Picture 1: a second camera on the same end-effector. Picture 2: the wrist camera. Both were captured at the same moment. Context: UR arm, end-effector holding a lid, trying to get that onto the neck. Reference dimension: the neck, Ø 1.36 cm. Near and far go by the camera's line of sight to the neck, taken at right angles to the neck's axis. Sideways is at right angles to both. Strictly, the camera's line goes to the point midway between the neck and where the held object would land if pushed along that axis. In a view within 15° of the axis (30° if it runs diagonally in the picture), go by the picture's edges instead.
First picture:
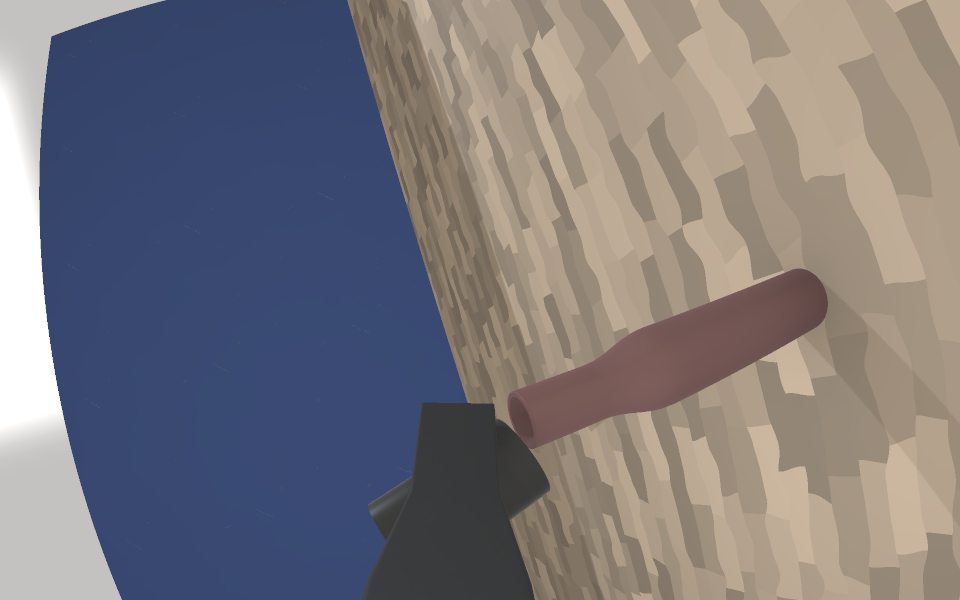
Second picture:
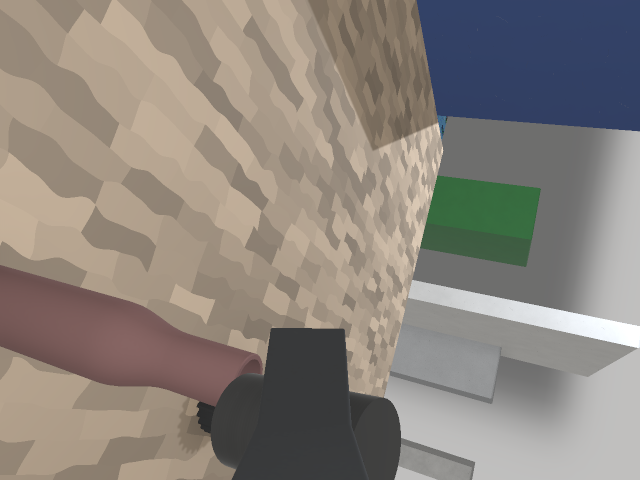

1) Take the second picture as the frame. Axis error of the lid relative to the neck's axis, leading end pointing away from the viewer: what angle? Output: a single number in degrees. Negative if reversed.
+16
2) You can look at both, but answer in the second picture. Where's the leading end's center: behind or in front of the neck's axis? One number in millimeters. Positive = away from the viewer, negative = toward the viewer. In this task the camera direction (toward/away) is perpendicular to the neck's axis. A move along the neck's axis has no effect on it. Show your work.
The second picture: leading end at (243,419), neck at (248,383)
The first picture: leading end at (522,454), neck at (521,420)
Let g be the gap along the axis, d the offset away from the second picture's camera, and s the offset downward in the second picture
s ≈ 7.0 mm
In the second picture it looks 1.5 mm out along the axis: 0.9 g + 0.43 d - 0.01 s = 1.5
In the first picture it looks 6.8 mm across the axis (down is positive): -0.98 d + 0.22 s = 6.8
Solving: g = 4.3 mm, d = -5.4 mm
=> -5.4
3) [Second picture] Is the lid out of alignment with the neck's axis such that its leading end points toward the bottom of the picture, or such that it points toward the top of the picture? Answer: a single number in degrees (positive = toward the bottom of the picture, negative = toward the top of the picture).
+4
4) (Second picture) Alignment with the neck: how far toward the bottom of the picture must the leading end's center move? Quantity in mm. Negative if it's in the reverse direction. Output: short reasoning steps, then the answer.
Leading end at (243,419), neck at (248,383)
Gap along the axis ≈ 4.3 mm
Pushed straight on, it lands at (226,412)
Its miss has a component of 34.4 px toward the bottom of the picture
Scale that way ≈ 4.88 px/mm
Offset = 34.4 / 4.88 = 7.0 mm
=> -7.0
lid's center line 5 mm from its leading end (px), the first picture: (503,469)
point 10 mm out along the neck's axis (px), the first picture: (479,435)
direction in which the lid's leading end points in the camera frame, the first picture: [0.81, -0.52, 0.25]
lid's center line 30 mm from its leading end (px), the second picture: (369,452)
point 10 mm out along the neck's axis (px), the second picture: (287,396)
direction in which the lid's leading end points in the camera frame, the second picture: [-0.81, 0.02, 0.58]
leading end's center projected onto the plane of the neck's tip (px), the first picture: (541,447)
